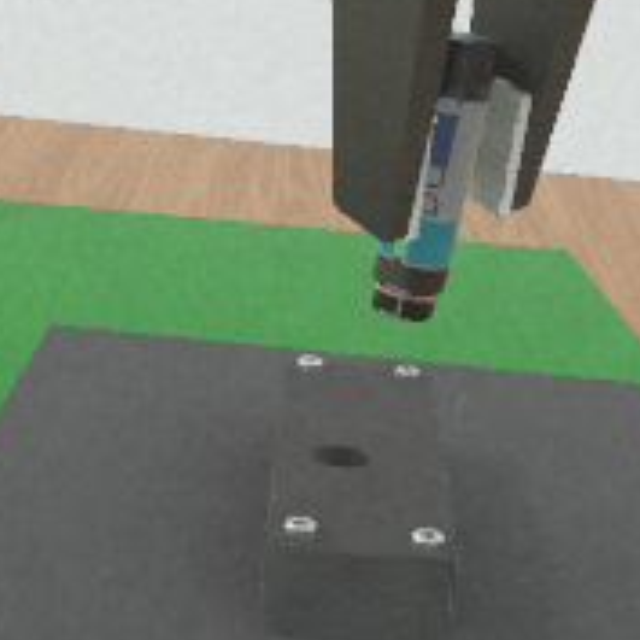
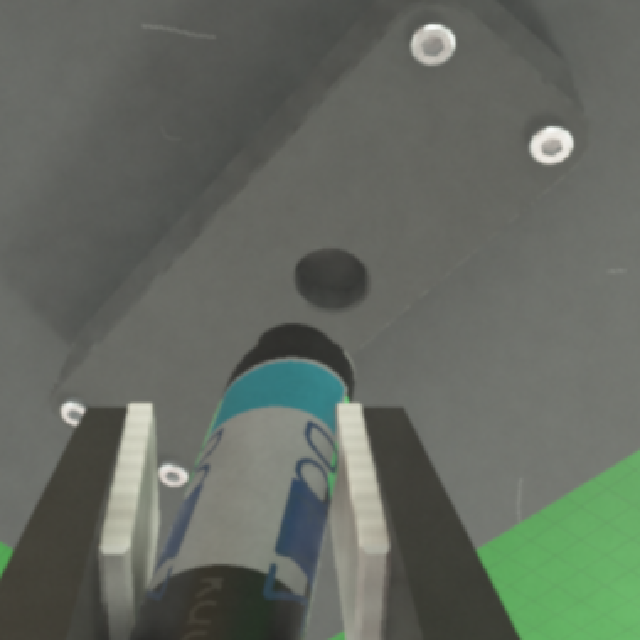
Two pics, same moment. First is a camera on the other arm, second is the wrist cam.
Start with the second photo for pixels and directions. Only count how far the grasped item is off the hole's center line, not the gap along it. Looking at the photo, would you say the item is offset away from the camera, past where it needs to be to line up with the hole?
No
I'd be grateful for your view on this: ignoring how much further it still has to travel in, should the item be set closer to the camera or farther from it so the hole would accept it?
farther
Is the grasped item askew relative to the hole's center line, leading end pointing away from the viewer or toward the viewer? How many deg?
away, 2.8°
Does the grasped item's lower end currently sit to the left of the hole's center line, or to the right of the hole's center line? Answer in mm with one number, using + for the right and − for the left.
-3
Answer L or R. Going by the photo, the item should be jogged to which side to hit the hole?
R
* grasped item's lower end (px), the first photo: (401, 311)
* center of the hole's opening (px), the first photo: (339, 454)
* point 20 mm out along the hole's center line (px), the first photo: (351, 350)
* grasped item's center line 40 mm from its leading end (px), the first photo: (454, 75)
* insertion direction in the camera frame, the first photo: [-0.11, 0.91, 0.40]
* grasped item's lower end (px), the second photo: (298, 359)
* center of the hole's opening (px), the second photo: (330, 281)
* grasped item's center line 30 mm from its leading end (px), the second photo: (239, 557)
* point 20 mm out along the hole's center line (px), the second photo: (320, 369)
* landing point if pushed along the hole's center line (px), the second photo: (317, 225)
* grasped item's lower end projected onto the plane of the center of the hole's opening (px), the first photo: (381, 471)
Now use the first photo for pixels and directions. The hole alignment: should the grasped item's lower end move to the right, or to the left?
left
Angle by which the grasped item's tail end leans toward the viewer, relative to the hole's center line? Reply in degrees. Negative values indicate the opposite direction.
-0.7
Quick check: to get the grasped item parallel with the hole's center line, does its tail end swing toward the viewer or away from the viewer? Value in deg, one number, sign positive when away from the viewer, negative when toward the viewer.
-0.7
